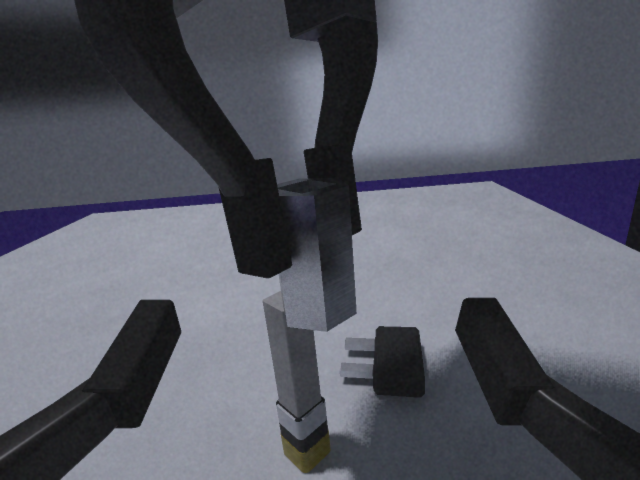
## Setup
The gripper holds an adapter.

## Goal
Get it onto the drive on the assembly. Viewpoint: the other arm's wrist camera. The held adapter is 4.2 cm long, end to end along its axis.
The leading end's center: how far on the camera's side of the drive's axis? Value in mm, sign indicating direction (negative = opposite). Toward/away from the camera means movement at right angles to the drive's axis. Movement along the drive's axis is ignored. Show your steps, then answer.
Leading end at (318, 310), drive at (286, 298)
Gap along the axis ≈ 0.2 mm
Pushed straight on, it lands at (318, 310)
Its miss has a component of 16.5 px toward the camera
Scale that way ≈ 1.48 px/mm
Offset = 16.5 / 1.48 = 11.1 mm
Final answer: 11.1
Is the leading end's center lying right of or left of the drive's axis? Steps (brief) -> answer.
Leading end at (318, 310), drive at (286, 298)
Gap along the axis ≈ 0.2 mm
Pushed straight on, it lands at (318, 310)
Its miss has a component of 31.0 px right
Scale that way ≈ 2.9 px/mm
Offset = 31.0 / 2.9 = 10.7 mm
Final answer: right
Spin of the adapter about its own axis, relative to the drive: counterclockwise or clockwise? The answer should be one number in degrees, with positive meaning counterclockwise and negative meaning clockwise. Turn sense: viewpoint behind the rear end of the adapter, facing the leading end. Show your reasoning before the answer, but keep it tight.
Across its leading end, its midline runs from (289, 326) to (344, 296)
Matched to the drive, that would run from (290, 327) to (343, 295)
So it's rolled about 2° clockwise
Final answer: -2
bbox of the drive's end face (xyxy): [261, 286, 310, 312]
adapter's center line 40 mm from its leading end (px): (306, 192)
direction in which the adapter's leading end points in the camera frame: [0.09, 0.93, 0.35]
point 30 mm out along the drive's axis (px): (274, 219)
